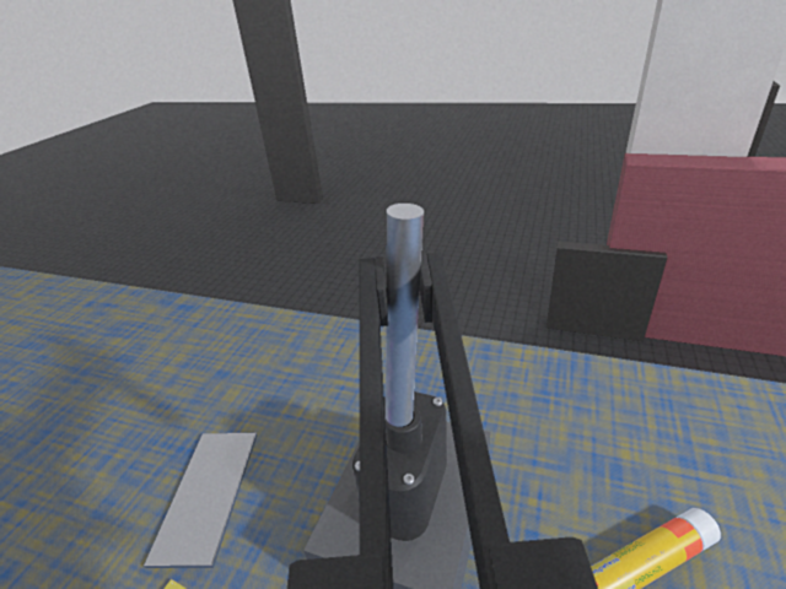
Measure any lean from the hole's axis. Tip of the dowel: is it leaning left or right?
Left.
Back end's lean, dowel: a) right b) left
a
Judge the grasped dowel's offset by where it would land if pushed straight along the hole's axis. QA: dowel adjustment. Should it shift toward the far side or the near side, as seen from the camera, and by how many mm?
Far side, 23 mm
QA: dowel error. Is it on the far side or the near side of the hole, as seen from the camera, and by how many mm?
Near side, 23 mm
